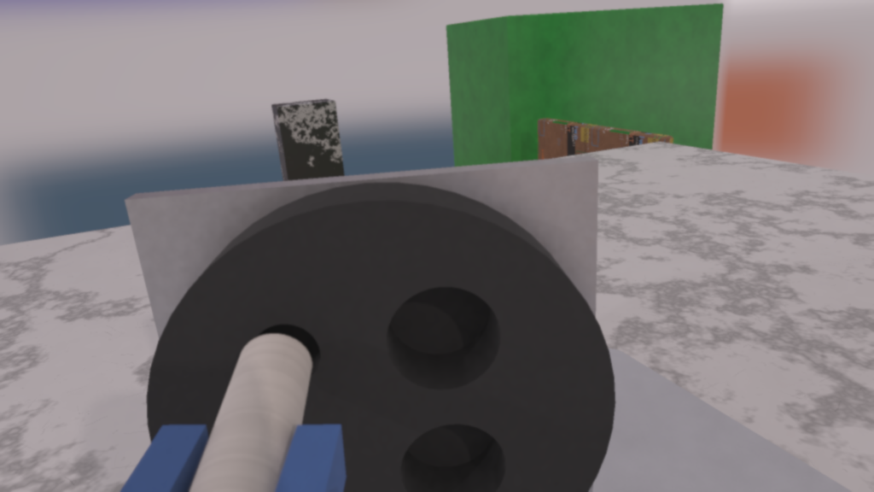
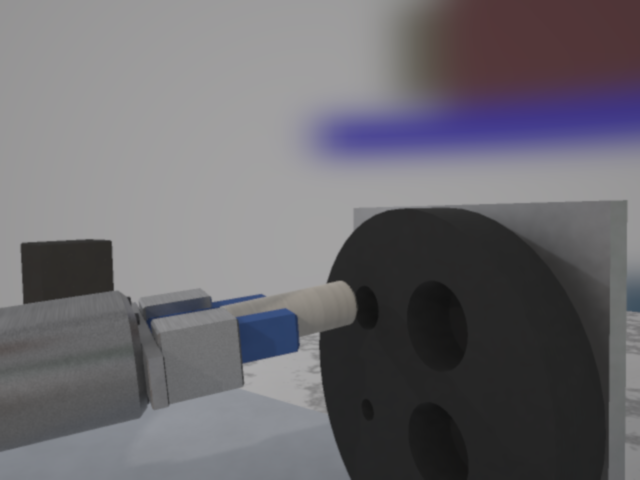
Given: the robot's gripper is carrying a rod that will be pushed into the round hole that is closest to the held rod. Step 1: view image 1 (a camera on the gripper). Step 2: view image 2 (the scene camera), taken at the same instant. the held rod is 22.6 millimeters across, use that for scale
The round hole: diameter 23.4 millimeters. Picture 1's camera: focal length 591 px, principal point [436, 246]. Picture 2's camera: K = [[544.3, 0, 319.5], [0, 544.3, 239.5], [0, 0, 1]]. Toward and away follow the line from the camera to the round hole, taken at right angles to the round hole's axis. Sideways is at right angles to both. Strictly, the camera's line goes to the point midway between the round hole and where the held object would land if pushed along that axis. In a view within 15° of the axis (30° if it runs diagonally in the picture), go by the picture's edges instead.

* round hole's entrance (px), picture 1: [286, 354]
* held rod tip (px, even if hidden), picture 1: [276, 360]
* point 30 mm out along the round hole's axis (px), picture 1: [268, 404]
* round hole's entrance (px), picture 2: [365, 307]
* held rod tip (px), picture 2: [347, 301]
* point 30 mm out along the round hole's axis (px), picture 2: [315, 314]
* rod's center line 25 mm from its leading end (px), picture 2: [304, 312]
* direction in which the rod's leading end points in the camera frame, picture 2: [0.86, -0.15, 0.48]
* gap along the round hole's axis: 11 mm
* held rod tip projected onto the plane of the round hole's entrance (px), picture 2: [365, 299]
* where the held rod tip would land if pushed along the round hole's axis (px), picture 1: [283, 344]
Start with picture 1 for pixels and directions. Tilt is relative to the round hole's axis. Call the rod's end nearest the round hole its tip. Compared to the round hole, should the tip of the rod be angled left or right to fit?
Right.
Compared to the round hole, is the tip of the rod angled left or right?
Left.
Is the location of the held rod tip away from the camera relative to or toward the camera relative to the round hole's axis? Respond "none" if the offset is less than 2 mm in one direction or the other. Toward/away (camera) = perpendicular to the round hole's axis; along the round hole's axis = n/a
toward
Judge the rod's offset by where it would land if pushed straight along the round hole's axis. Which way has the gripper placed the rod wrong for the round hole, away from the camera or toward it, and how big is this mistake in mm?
Toward the camera, 4 mm.
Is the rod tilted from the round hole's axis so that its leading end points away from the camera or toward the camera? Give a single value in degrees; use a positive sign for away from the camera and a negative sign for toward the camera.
-5
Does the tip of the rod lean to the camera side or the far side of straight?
It leans to the camera side, by 5°.
